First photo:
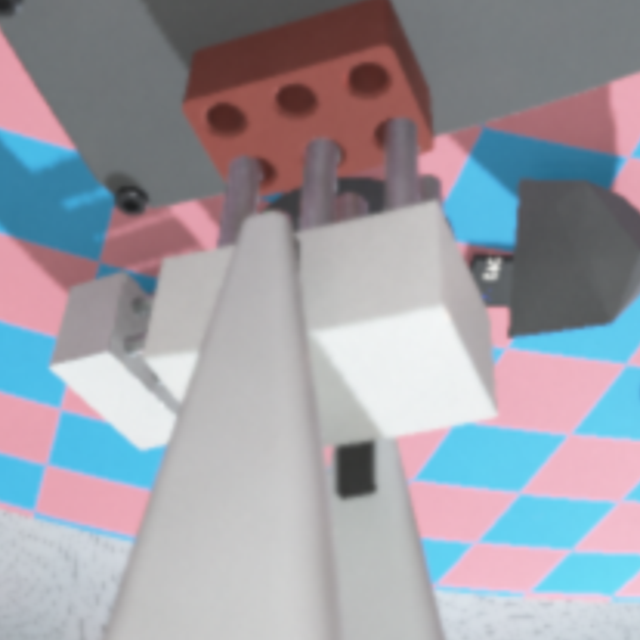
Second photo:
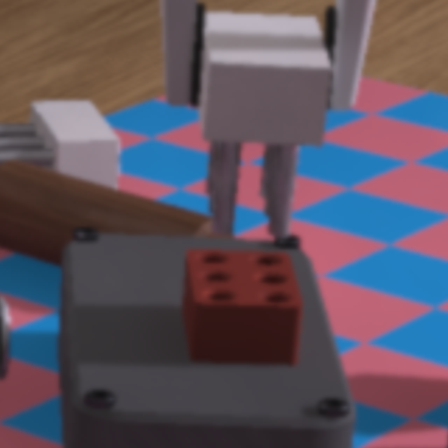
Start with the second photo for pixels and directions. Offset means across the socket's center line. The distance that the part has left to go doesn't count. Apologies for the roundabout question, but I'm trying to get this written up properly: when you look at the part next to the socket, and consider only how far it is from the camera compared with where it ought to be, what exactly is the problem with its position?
It's too far from the camera
